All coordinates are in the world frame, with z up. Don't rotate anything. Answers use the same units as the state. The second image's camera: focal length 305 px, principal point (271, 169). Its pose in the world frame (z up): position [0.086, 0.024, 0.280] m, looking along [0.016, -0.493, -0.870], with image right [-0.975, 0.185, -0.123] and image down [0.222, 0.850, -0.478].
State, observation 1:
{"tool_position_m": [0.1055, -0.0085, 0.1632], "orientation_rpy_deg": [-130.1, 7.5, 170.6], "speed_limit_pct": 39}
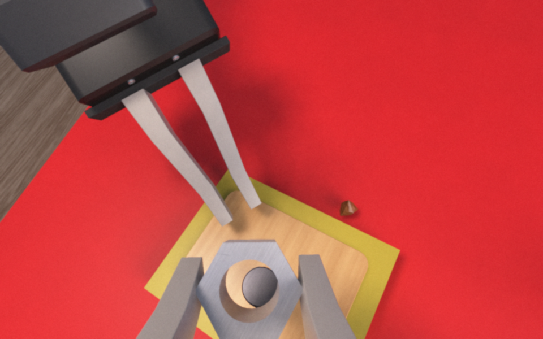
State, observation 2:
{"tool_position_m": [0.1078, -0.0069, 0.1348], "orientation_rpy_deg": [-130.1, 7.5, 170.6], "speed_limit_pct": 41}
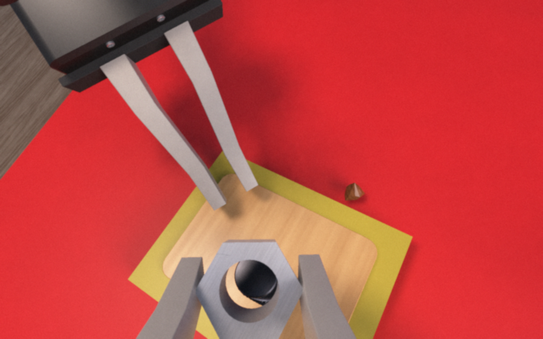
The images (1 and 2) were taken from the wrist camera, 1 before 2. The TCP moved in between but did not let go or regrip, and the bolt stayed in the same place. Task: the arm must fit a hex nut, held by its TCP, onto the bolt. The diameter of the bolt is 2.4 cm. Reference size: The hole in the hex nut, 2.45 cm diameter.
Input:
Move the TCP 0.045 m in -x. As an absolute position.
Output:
[0.0628, -0.0069, 0.1348]
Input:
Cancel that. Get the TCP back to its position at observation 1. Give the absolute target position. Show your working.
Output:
Now at [0.1078, -0.0069, 0.1348]
Move by [-0.0023, -0.0016, 0.0284]
x: 0.1078 - 0.0023 = 0.1055
y: -0.0069 - 0.0016 = -0.0085
z: 0.1348 + 0.0284 = 0.1632
So: [0.1055, -0.0085, 0.1632]
